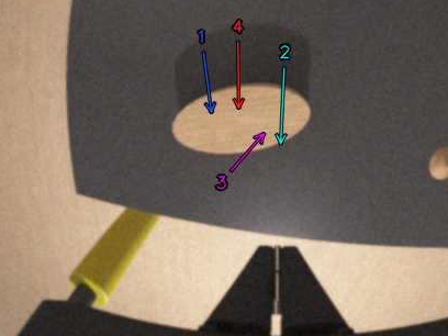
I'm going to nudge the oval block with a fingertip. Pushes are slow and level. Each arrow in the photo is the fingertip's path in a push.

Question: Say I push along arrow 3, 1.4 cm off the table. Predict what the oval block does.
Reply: It slides, and turns counterclockwise by about 15° (seen from above).
